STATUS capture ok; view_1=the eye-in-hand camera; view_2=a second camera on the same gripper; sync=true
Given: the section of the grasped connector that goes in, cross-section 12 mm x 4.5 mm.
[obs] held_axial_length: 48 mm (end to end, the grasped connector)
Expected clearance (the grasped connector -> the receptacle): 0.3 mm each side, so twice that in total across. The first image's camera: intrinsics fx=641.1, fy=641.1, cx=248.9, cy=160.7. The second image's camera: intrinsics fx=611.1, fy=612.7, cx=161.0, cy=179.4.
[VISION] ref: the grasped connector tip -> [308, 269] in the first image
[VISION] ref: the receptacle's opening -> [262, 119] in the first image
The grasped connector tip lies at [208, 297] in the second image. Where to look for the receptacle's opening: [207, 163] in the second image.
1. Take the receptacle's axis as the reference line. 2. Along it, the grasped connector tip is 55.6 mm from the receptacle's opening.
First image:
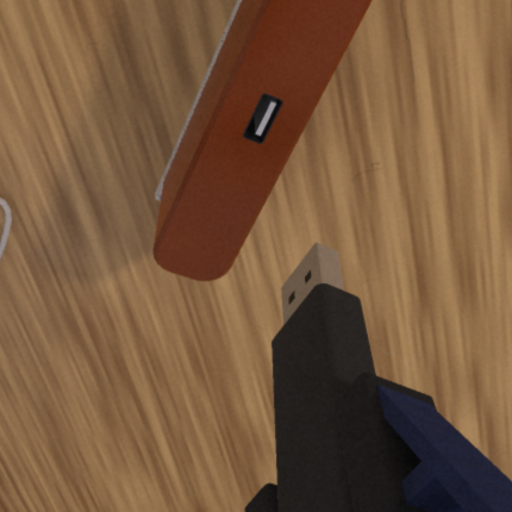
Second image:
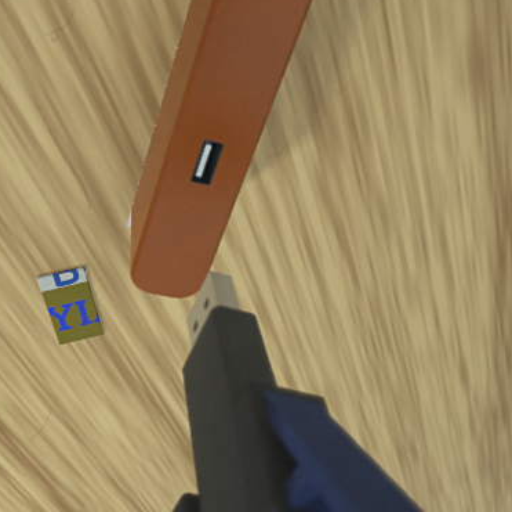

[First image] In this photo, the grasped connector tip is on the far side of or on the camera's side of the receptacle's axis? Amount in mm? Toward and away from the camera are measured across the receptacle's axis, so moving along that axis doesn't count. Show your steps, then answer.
The first image: tip at [308, 269], receptacle at [262, 119]
The second image: tip at [208, 297], receptacle at [207, 163]
Let g be the gap along the axis, d the offset away from the first image's camera, and s the offset to the right in the first image
s ≈ 4.7 mm
In the first image it looks 27.0 mm out along the axis: 0.44 g + 0.9 d - 0.03 s = 27.0
In the second image it looks 24.5 mm out along the axis: 0.48 g - 0.87 d + 0.07 s = 24.5
Solving: g = 55.7 mm, d = 2.9 mm
Answer: Far side, 2.9 mm
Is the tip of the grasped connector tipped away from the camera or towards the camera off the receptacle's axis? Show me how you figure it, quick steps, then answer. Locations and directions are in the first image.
If it were straight, the grasped connector would be seen about 40° from end-on
It's seen about 42° from end-on
Its tail end leans 42 - 40 = 2° away from the camera, so its tip points towards the camera
Answer: Towards
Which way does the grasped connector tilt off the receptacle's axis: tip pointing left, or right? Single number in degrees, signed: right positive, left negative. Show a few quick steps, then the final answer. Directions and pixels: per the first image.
Tip at [308, 269]
30 mm back along its center line: [326, 418]
If it were straight, that would be at [334, 413]
The difference has a component of 8.9 px left
At about 7.47 px/mm, that's 8.9 / 7.47 = 1.2 mm
Its tail end leans asin(1.2 / 30) = 2° that way, so its tip points right
Answer: +2
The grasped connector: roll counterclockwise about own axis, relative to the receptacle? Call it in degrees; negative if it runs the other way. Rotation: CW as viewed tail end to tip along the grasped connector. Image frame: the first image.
-5
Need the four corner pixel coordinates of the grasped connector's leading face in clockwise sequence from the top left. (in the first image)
[315, 240], [338, 250], [302, 296], [280, 287]
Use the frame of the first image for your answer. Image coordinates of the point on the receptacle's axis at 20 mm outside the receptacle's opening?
[267, 158]
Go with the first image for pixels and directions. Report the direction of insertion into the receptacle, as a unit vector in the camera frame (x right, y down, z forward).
[-0.04, -0.49, 0.87]
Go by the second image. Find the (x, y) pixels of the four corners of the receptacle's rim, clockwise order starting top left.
[204, 140], [223, 144], [209, 184], [191, 180]
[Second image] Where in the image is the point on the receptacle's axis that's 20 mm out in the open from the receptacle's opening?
[215, 202]
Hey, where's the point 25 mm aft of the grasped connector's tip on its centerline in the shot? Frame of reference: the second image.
[230, 403]
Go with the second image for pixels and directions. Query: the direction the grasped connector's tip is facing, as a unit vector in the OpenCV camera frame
[-0.06, -0.46, 0.89]
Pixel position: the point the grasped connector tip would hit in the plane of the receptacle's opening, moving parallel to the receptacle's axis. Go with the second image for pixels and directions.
[187, 158]
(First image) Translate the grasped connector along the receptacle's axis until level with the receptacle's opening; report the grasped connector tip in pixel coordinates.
[282, 126]
